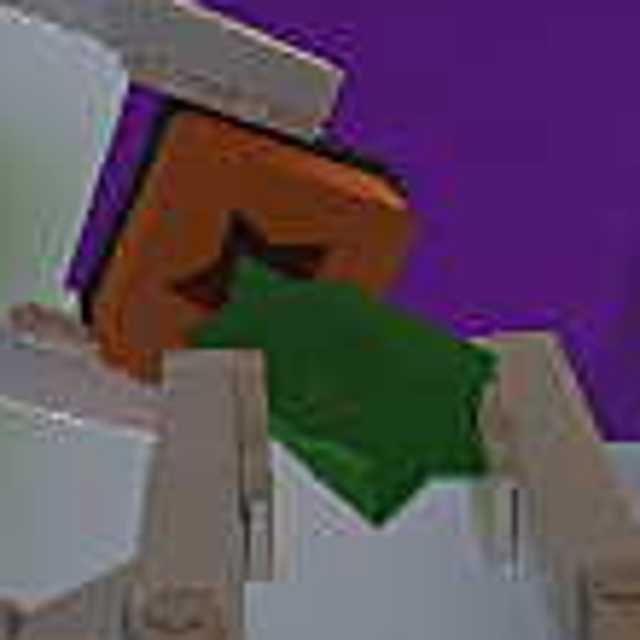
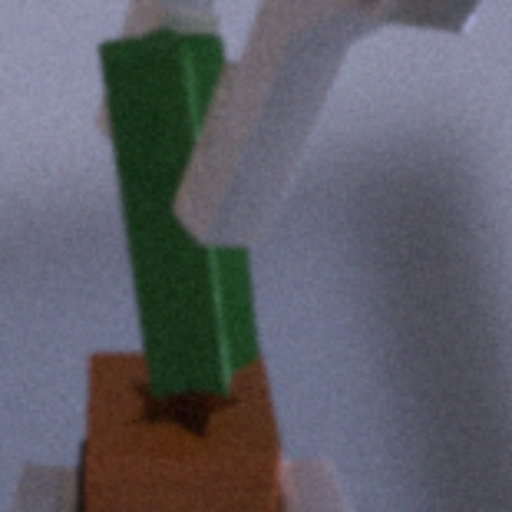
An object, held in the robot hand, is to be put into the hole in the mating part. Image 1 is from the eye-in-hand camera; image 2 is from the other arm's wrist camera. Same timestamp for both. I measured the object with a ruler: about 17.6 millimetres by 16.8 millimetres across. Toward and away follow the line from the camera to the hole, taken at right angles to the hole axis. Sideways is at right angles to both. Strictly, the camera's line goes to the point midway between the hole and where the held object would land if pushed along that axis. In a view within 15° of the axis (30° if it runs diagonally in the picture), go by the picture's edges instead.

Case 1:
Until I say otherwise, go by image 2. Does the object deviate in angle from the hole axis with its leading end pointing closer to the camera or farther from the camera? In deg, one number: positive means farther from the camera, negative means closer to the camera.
-4
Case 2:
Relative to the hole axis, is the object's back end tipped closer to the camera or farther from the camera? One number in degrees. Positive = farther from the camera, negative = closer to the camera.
+4
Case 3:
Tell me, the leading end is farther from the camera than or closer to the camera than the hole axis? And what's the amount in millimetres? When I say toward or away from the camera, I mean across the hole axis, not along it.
farther, 2 mm
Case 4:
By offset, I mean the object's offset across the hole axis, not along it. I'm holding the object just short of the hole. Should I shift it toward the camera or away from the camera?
I should shift it toward the camera.
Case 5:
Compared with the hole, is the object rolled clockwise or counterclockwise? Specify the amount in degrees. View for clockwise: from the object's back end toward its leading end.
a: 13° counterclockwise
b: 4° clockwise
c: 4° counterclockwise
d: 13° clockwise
c
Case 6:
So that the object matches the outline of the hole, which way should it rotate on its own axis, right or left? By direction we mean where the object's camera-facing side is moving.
left
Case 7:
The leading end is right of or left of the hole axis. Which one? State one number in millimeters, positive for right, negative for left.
+3
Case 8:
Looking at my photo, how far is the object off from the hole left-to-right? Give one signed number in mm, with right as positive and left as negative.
+3 mm
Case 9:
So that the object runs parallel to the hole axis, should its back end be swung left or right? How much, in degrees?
right, 8°
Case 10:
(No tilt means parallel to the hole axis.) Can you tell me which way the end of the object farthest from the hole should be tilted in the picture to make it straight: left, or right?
Right
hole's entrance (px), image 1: (256, 289)
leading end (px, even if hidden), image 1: (265, 328)
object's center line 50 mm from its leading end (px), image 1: (403, 422)
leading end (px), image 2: (199, 373)
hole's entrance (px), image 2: (179, 402)
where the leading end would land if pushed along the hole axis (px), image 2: (198, 394)
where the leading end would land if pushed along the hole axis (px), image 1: (261, 318)
